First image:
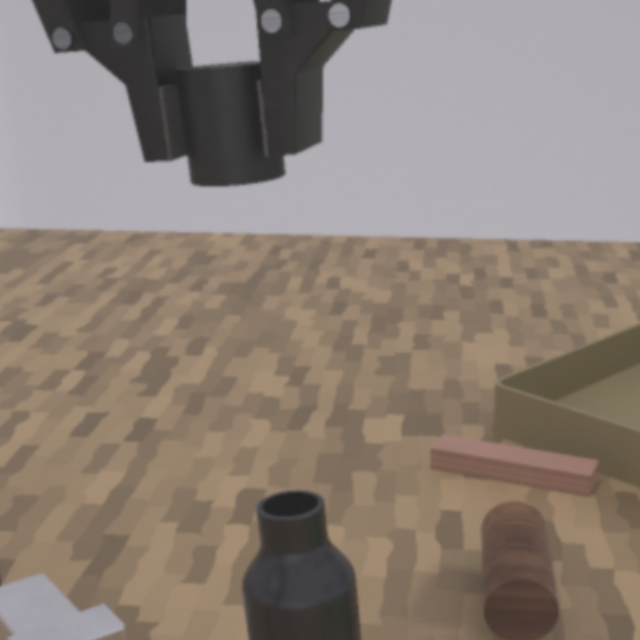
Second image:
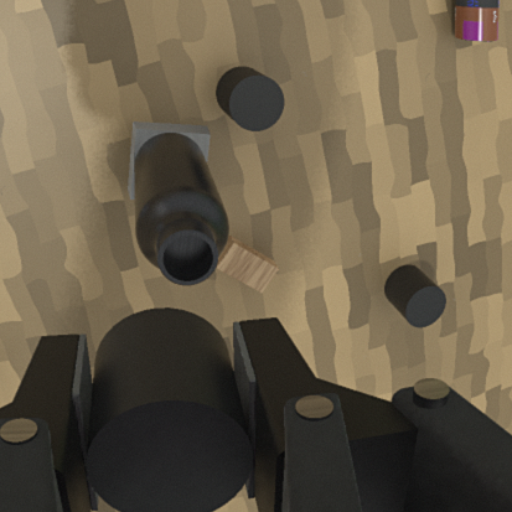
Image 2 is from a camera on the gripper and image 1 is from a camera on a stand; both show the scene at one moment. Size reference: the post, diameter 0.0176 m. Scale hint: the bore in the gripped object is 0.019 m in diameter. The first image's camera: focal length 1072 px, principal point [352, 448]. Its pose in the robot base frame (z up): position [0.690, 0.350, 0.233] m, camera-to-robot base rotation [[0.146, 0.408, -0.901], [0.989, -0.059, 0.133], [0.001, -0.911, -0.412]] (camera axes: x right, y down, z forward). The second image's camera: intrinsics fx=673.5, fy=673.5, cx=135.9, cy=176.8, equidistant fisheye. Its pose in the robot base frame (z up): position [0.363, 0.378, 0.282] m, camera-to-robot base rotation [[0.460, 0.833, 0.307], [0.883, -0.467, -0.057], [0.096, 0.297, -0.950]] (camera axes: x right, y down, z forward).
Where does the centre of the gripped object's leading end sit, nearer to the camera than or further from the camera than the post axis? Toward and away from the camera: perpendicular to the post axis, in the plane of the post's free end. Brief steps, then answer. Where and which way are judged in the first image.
The first image: leading end at [238, 178], post at [290, 504]
The second image: leading end at [162, 365], post at [188, 258]
Let g be the gap along the axis, d the offset away from the first image's camera, and s the offset to the right in the first image
s ≈ -3.6 mm
In the first image it looks 79.2 mm out along the axis: 0.91 g + 0.42 d = 79.2
In the second image it looks 17.2 mm out along the axis: 0.41 g - 0.88 d - 0.22 s = 17.2
Solving: g = 78.7 mm, d = 18.0 mm
Answer: Further
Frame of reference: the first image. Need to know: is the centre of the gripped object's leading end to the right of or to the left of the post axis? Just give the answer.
Left
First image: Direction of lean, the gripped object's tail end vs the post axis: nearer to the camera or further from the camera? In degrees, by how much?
0 deg
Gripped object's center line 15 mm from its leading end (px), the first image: [230, 114]
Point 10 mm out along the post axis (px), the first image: [286, 468]
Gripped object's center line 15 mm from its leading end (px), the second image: [166, 418]
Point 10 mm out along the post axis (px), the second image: [191, 273]
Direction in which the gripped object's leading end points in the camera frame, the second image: [-0.01, -0.29, 0.96]
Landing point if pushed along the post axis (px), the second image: [149, 209]
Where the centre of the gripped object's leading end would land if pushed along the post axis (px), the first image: [273, 477]
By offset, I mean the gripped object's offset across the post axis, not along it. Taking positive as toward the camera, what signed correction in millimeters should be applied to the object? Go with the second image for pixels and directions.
-16.5 mm
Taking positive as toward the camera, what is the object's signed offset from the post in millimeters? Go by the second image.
+16.5 mm
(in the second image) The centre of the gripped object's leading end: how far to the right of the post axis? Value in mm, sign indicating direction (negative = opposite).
-8.7
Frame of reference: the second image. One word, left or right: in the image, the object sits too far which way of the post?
left
